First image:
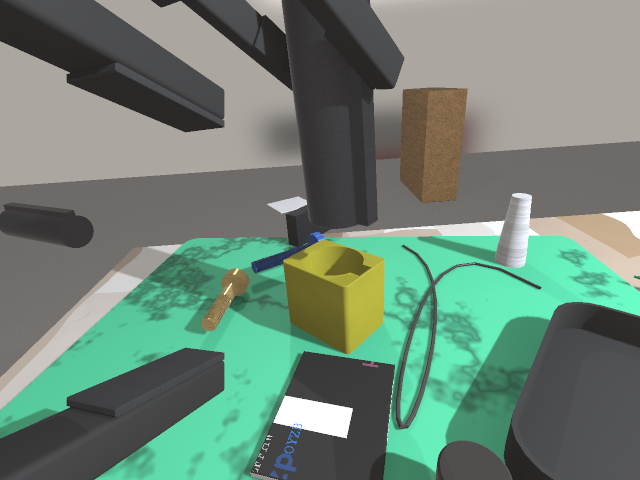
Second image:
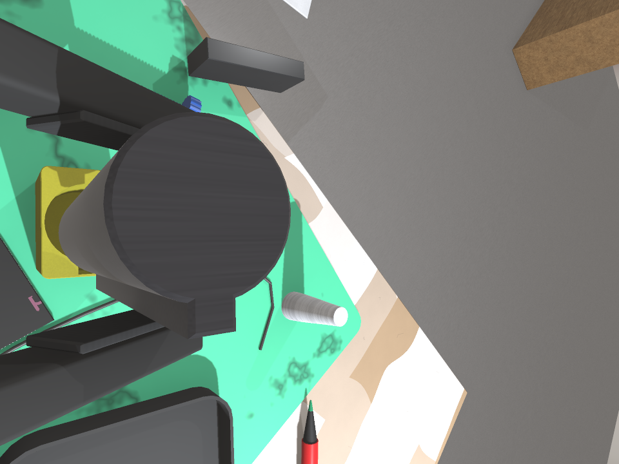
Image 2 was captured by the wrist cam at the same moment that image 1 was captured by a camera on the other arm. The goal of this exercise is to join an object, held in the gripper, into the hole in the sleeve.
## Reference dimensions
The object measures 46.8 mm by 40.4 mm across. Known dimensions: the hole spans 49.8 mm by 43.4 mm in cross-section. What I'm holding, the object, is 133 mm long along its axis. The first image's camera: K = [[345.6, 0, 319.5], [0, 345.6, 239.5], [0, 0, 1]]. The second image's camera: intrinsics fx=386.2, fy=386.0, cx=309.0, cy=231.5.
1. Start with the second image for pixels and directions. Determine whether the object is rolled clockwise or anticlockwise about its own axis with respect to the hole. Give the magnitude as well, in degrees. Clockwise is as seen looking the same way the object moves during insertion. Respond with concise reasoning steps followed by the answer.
Across its tip, its midline runs from (107, 187) to (108, 278)
Matched to the hole, that would run from (107, 187) to (108, 278)
So it's rolled about 0°
=> 0 degrees
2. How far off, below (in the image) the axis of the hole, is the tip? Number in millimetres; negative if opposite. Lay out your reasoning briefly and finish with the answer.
Tip at (107, 232), hole at (91, 222)
Gap along the axis ≈ 33.1 mm
Pushed straight in, it lands at (95, 233)
Its miss has a component of 11.0 px toward the bottom of the picture
Scale that way ≈ 1.81 px/mm
Offset = 11.0 / 1.81 = 6.1 mm
=> 6.1
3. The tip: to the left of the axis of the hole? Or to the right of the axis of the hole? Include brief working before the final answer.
Tip at (107, 232), hole at (91, 222)
Gap along the axis ≈ 33.1 mm
Pushed straight in, it lands at (95, 233)
Its miss has a component of 3.9 px to the right
Scale that way ≈ 2.05 px/mm
Offset = 3.9 / 2.05 = 1.9 mm
=> Right
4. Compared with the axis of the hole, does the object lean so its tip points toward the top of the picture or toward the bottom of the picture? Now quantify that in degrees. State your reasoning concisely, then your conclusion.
Tip at (107, 232)
50 mm back along its center line: (129, 227)
If it were straight, that would be at (133, 230)
The difference has a component of 3.3 px toward the top of the picture
At about 2.61 px/mm, that's 3.3 / 2.61 = 1.3 mm
Its tail end leans asin(1.3 / 50) = 1° that way, so its tip points toward the bottom of the picture
=> Down, 1 degree
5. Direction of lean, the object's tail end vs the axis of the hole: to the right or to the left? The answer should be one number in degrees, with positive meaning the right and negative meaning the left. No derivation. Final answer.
-2
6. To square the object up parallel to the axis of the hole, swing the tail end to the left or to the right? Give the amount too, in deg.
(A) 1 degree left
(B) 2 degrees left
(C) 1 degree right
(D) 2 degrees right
D
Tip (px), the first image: (339, 217)
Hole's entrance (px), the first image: (333, 259)
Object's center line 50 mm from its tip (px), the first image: (332, 139)
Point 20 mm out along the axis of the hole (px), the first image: (331, 234)
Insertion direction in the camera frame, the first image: [0.06, 0.91, 0.42]
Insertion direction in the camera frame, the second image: [-0.61, 0.02, 0.79]
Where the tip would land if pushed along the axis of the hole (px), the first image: (341, 261)
